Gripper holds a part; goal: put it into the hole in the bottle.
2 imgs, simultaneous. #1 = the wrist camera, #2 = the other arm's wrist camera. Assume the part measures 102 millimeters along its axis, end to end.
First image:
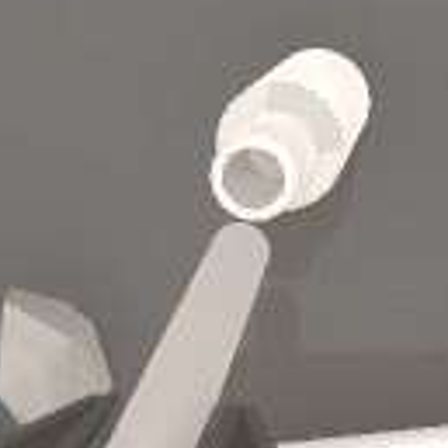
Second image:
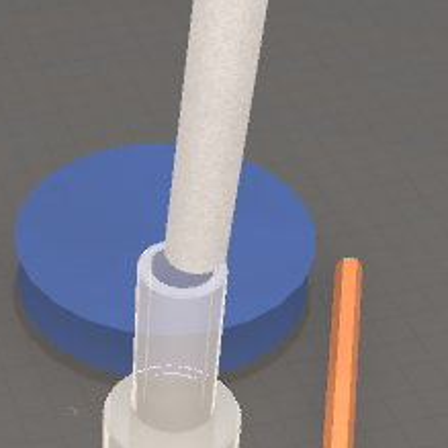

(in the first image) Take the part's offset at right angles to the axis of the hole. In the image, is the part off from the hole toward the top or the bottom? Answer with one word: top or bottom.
bottom
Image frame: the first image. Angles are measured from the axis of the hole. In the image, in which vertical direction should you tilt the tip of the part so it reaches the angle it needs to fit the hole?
Down
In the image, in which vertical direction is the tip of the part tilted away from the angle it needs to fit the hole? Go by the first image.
Up
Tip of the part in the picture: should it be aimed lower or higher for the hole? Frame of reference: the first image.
lower
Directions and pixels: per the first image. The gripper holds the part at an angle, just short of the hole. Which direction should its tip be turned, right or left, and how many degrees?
Right, 2 degrees
